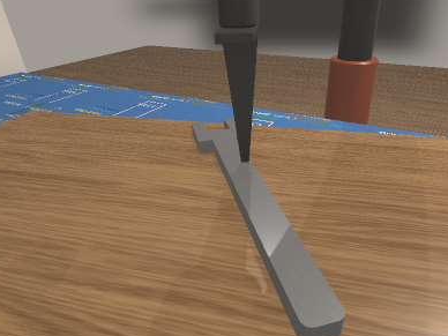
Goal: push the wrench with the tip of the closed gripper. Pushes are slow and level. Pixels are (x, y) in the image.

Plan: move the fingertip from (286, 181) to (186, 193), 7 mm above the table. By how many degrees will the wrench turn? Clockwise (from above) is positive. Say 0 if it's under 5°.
27
